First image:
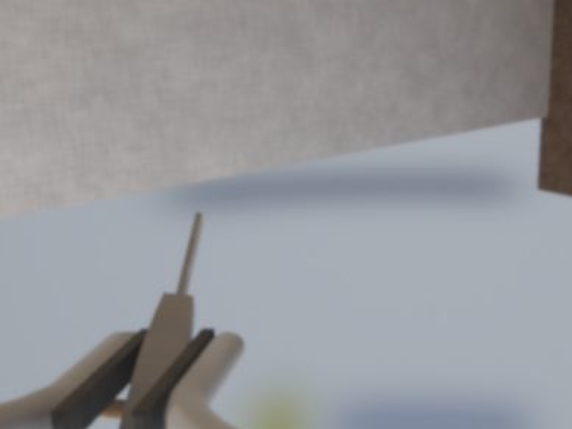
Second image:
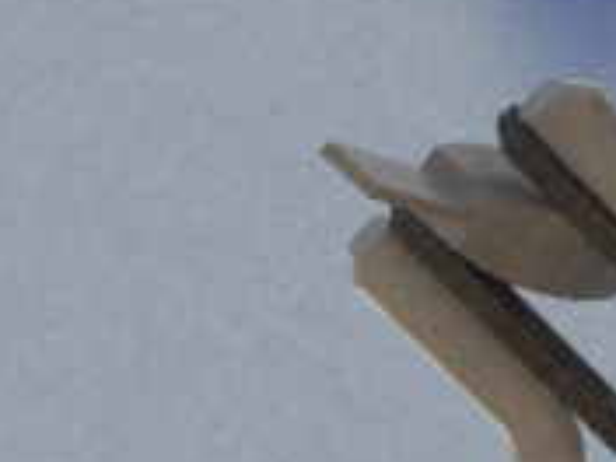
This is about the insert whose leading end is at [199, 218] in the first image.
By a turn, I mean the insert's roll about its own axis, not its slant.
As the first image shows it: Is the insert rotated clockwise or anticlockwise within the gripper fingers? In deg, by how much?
14° clockwise
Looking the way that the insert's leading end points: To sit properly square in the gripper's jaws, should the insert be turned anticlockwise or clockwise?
anticlockwise
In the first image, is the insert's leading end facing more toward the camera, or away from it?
away
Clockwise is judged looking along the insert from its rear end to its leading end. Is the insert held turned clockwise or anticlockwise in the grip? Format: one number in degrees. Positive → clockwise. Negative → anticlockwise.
14
